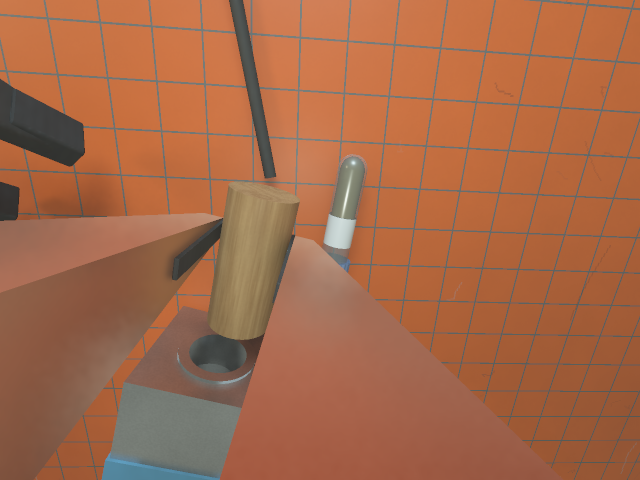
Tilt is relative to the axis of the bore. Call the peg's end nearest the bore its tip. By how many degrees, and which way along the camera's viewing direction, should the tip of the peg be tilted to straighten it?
2° toward the camera
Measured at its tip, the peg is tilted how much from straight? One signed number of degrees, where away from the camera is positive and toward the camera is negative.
+2°
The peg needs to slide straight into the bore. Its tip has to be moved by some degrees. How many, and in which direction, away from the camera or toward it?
2 degrees, toward the camera.
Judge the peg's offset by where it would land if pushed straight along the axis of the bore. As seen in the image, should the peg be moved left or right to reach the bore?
Left
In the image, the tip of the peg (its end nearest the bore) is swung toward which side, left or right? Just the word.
right
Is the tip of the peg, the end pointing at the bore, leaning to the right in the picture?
Yes
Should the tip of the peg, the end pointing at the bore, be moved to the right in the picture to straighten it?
No
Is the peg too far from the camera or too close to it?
Too close to the camera, by 10.4 mm.
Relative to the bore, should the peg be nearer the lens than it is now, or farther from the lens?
Farther
